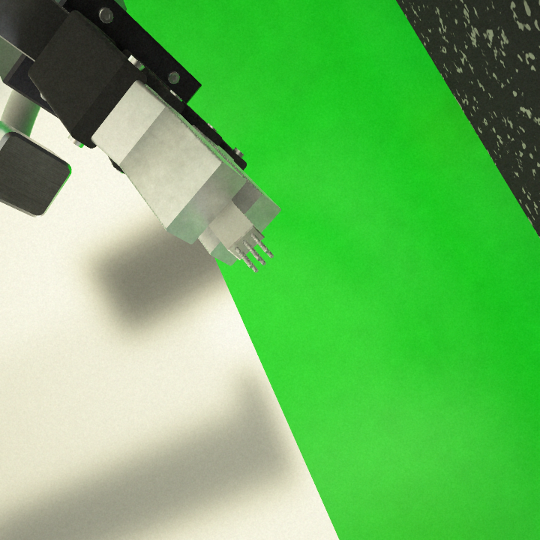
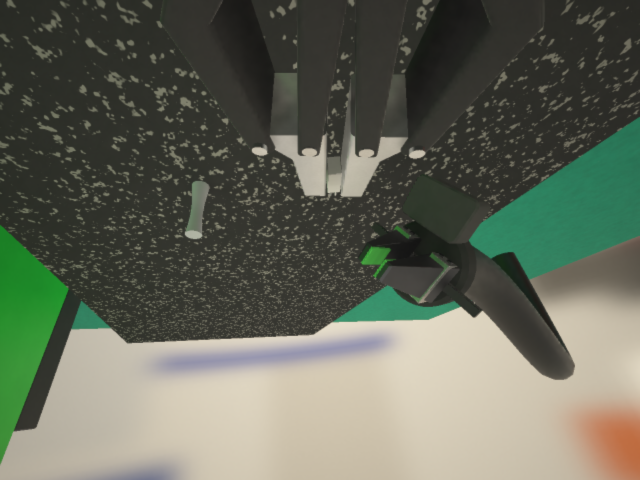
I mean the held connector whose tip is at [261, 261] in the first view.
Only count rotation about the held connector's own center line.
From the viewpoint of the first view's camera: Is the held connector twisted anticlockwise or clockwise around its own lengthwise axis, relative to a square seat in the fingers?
clockwise
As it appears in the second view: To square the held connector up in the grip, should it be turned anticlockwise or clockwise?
clockwise
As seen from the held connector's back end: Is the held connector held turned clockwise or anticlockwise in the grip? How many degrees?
anticlockwise, 7°
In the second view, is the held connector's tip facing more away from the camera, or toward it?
away
